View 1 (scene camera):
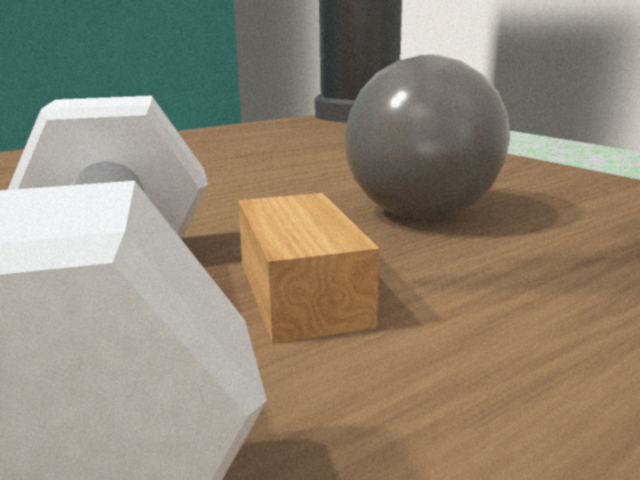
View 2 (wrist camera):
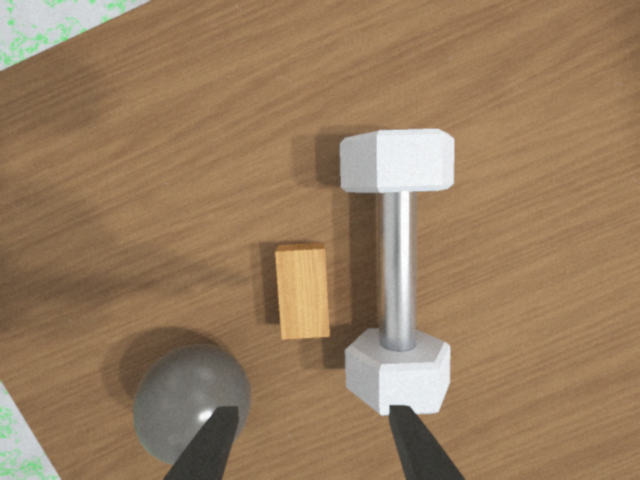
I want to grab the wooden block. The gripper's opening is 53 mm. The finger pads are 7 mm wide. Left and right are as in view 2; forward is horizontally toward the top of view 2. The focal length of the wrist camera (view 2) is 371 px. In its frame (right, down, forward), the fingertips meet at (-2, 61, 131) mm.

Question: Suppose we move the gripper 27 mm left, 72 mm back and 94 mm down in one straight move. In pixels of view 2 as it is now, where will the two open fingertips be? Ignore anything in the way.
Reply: (230, 427) and (313, 426)

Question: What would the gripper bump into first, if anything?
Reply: The ball
